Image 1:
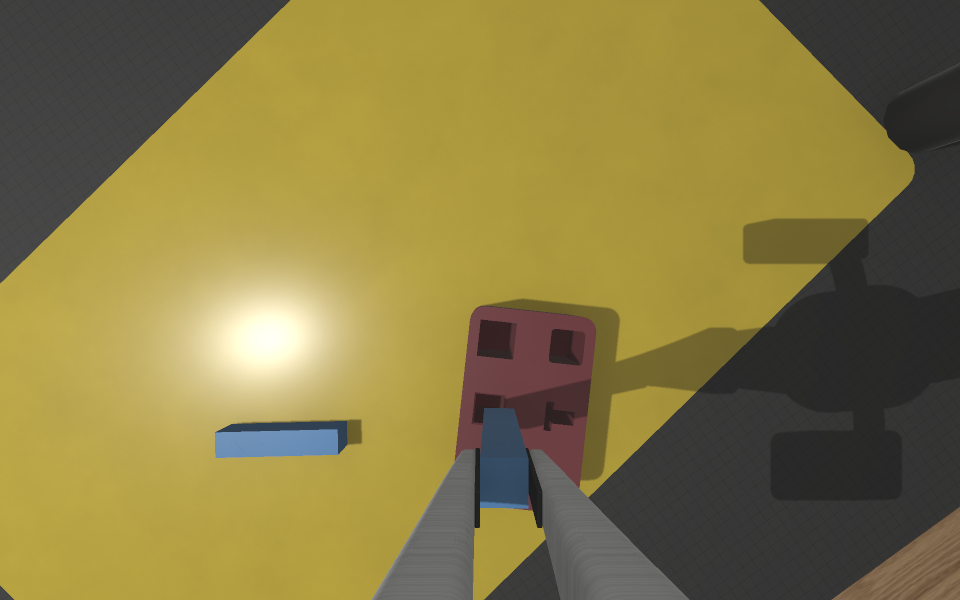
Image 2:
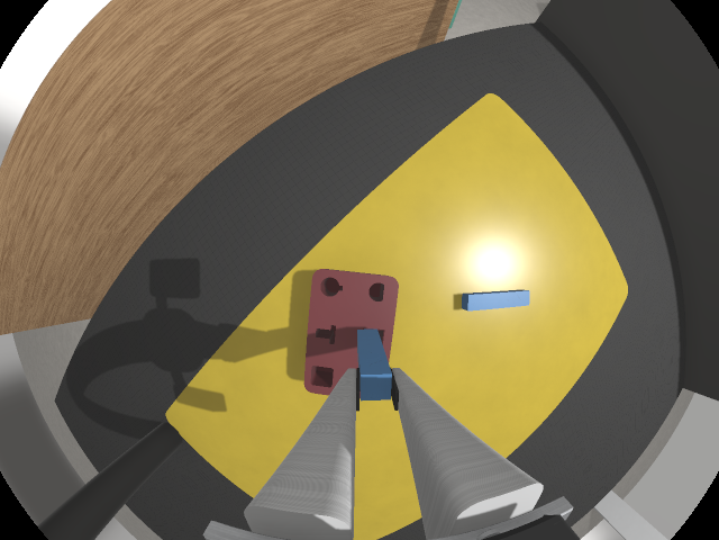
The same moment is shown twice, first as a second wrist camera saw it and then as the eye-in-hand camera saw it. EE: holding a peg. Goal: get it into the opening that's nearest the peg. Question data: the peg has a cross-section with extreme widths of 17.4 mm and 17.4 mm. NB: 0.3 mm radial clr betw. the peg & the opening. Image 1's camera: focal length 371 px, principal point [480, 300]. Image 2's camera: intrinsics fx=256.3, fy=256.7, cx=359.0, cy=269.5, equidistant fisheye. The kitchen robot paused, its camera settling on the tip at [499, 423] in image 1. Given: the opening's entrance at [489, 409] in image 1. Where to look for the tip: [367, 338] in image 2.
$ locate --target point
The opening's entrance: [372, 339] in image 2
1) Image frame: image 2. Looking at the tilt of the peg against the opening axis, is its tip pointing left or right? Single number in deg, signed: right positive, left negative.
-1
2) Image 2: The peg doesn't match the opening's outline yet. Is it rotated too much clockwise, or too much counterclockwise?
It's rotated too much counterclockwise.
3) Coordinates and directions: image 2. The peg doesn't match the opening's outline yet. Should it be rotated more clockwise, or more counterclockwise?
It should be rotated more clockwise.
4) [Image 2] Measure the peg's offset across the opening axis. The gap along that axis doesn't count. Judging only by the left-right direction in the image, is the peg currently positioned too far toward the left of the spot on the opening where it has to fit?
Yes
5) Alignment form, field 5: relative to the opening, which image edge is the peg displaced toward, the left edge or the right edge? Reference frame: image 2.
Left edge
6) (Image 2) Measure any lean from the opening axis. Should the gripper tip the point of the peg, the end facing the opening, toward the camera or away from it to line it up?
Away from it
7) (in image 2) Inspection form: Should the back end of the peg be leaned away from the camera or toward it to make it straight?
The back end should be leaned 5° toward the camera.
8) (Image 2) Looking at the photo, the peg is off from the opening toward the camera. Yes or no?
Yes
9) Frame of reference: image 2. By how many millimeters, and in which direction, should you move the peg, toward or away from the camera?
5 mm away from the camera
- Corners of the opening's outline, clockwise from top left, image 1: [476, 393], [505, 396], [502, 425], [473, 422]
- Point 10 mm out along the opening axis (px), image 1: [489, 414]
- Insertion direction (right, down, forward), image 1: [0.00, 0.00, 1.00]
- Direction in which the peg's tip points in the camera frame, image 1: [0.03, 0.08, 1.00]
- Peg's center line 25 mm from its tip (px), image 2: [369, 349]
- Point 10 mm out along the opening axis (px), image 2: [373, 342]
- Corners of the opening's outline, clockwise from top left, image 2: [364, 328], [383, 330], [381, 349], [361, 347]
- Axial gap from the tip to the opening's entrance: 13 mm
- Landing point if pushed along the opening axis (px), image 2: [366, 335]
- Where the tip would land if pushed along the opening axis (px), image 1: [498, 416]
